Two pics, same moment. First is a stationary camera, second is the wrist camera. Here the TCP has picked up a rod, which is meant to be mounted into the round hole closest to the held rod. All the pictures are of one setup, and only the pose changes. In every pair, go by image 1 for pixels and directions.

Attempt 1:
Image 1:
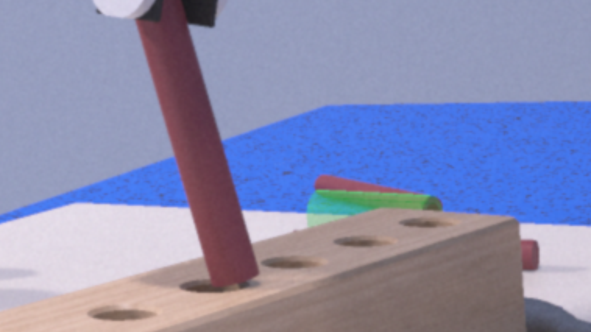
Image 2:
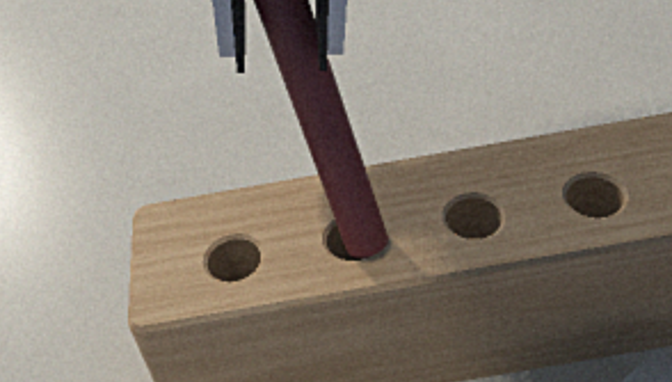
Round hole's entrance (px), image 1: (214, 285)
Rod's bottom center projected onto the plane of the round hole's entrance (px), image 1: (236, 284)

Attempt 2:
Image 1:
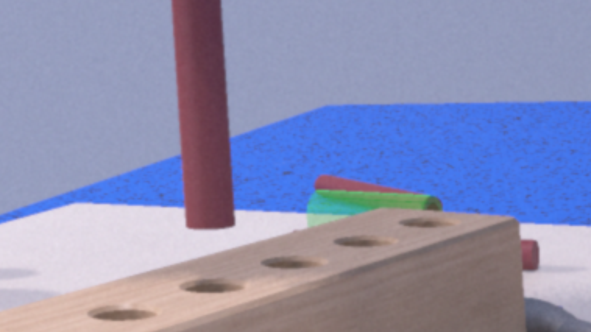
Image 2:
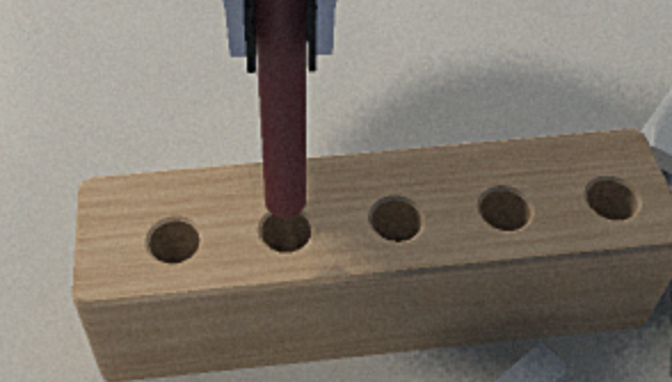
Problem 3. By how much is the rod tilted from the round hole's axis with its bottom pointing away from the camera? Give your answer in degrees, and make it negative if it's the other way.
0
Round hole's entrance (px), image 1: (214, 285)
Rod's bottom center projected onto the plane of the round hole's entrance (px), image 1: (214, 285)

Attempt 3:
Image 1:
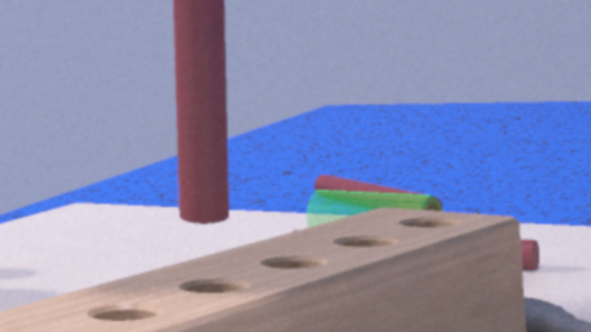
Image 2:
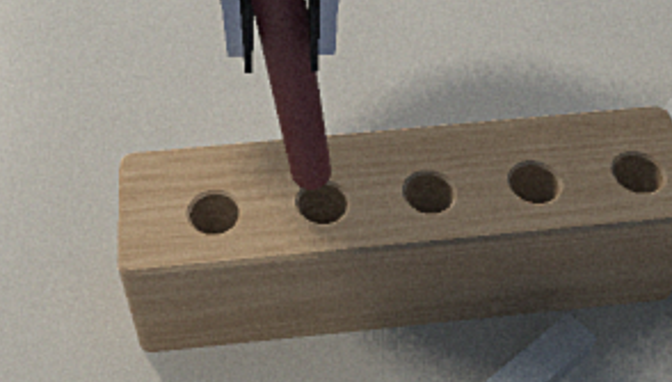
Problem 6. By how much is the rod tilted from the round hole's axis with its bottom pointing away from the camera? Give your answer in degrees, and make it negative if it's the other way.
10
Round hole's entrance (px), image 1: (214, 285)
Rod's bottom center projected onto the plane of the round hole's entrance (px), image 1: (208, 289)
